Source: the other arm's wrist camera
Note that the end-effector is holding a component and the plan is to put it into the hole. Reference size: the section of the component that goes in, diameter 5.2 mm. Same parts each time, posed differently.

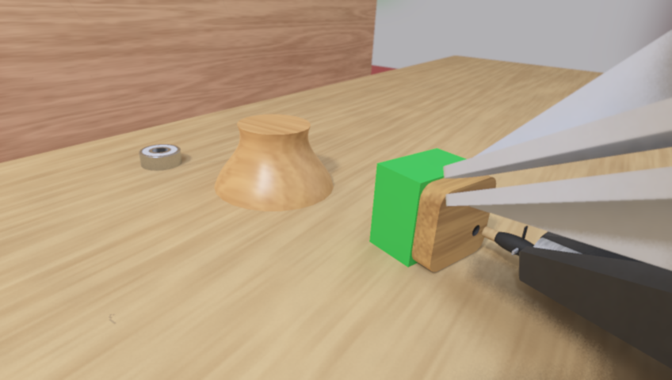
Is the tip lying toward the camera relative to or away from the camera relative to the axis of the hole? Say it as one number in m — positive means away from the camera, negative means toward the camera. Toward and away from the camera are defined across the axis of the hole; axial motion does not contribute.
0.003

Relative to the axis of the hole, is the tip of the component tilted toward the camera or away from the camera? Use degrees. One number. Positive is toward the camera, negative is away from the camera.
2.9

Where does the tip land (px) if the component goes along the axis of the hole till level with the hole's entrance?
(479, 228)

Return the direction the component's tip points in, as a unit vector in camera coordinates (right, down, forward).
[-0.67, -0.33, 0.67]

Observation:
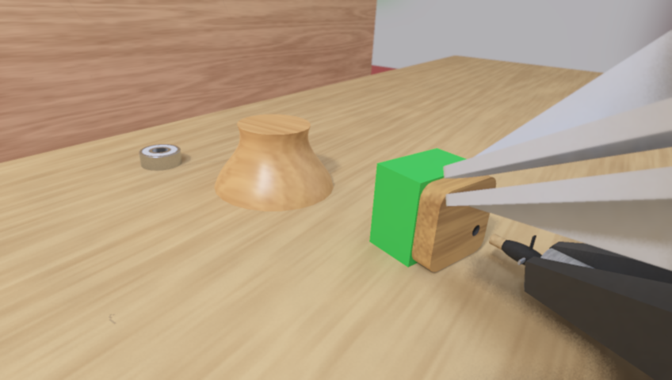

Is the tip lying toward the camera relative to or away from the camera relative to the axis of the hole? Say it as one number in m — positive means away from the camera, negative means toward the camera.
0.000

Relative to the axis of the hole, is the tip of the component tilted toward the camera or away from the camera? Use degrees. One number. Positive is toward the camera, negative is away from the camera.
0.0

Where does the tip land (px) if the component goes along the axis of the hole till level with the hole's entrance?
(476, 230)

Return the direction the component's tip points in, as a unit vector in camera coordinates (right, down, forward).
[-0.61, -0.36, 0.70]

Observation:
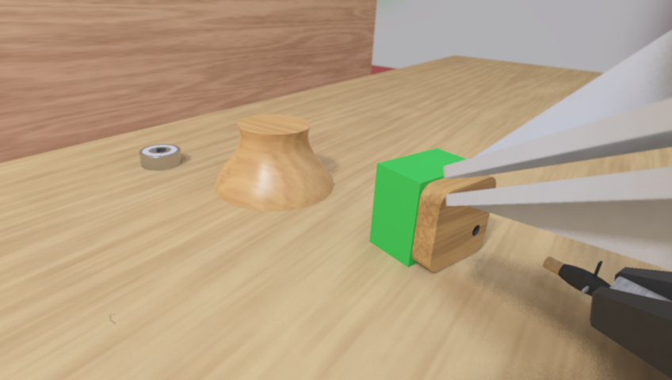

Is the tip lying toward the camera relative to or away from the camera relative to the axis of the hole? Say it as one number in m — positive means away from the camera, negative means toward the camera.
-0.004

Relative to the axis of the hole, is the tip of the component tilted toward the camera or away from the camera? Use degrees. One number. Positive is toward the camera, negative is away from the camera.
0.5

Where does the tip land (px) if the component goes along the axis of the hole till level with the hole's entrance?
(474, 225)

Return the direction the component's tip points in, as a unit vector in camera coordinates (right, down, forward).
[-0.61, -0.37, 0.70]

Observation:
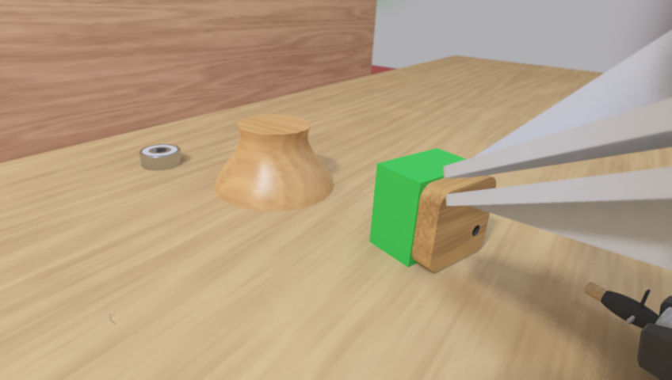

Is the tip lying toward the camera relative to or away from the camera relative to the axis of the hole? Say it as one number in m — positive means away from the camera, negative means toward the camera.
0.000

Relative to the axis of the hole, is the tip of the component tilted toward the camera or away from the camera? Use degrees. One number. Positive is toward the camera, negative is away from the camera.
-3.5

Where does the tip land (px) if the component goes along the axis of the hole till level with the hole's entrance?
(475, 230)

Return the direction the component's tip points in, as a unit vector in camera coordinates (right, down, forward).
[-0.56, -0.37, 0.74]

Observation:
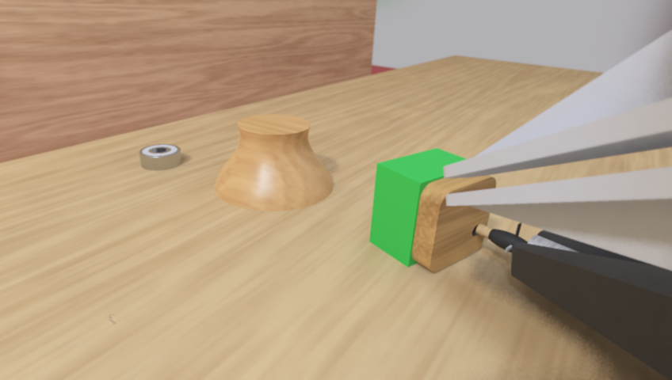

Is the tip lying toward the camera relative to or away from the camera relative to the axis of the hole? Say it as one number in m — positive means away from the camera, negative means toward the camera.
0.001

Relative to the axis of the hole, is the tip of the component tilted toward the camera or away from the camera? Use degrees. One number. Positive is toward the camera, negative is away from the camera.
3.7

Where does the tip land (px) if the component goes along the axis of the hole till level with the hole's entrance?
(478, 228)

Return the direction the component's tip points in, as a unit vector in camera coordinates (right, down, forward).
[-0.67, -0.33, 0.66]

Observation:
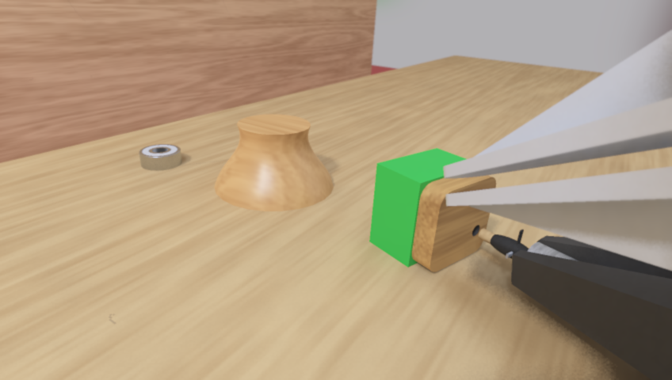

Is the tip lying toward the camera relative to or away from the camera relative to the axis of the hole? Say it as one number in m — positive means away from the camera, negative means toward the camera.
0.000

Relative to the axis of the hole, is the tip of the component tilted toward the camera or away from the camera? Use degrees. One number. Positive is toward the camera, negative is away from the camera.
0.0

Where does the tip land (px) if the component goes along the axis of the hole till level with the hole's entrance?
(476, 230)

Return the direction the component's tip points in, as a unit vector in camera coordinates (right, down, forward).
[-0.61, -0.36, 0.70]

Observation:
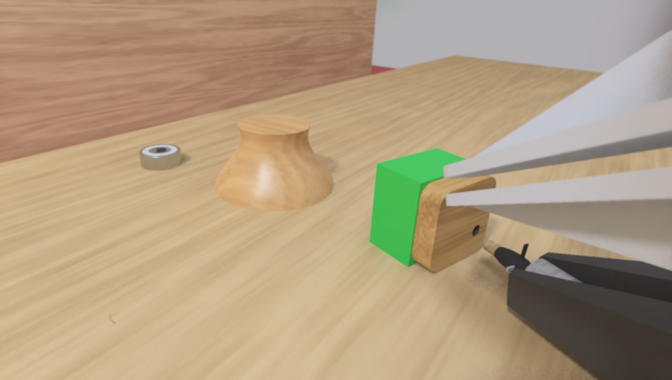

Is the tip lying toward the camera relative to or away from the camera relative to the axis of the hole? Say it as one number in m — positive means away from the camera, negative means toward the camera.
-0.005

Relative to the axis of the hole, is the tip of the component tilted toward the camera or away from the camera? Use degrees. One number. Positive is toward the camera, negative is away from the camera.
-8.3

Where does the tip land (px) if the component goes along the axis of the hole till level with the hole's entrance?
(468, 234)

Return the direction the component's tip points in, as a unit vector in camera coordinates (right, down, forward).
[-0.47, -0.39, 0.79]

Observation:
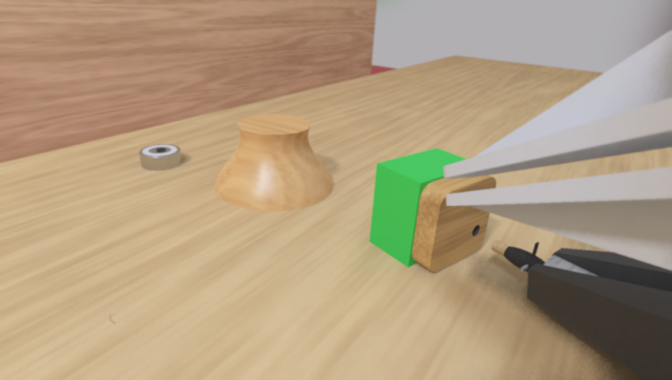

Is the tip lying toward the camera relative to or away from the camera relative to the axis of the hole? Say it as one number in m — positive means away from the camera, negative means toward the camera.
0.001

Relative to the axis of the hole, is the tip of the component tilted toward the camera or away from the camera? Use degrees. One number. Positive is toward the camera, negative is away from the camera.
0.3

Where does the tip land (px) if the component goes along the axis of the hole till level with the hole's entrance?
(475, 235)

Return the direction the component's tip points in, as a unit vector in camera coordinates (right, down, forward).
[-0.62, -0.36, 0.70]
